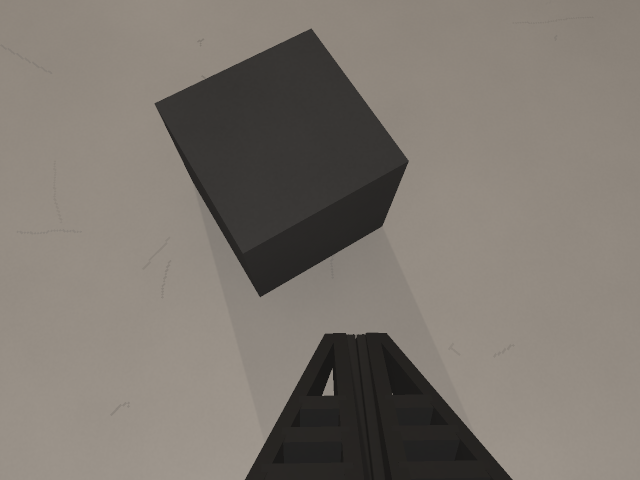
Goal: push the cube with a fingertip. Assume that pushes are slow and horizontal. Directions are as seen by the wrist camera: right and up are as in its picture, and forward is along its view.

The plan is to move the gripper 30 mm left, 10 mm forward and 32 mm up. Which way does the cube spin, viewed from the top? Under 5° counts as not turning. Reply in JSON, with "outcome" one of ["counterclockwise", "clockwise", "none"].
{"outcome": "clockwise"}

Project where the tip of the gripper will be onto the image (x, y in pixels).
[215, 192]
